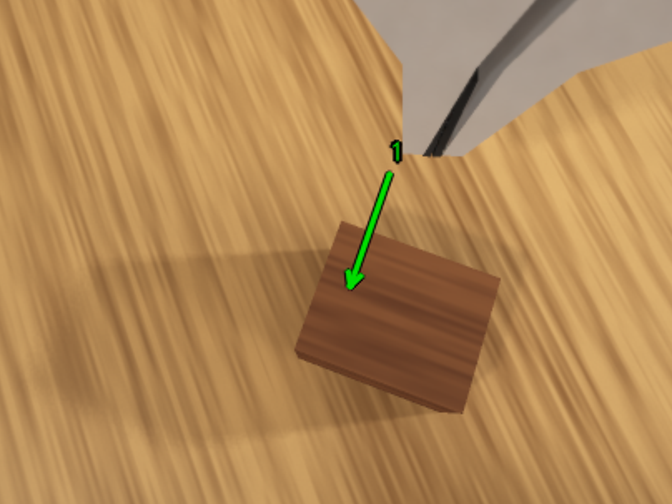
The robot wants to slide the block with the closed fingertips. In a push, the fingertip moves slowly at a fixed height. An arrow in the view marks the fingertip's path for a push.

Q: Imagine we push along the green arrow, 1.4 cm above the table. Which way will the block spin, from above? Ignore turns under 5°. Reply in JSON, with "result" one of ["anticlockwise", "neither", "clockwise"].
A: {"result": "anticlockwise"}

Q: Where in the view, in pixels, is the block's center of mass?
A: [392, 321]

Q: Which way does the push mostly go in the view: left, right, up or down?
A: down
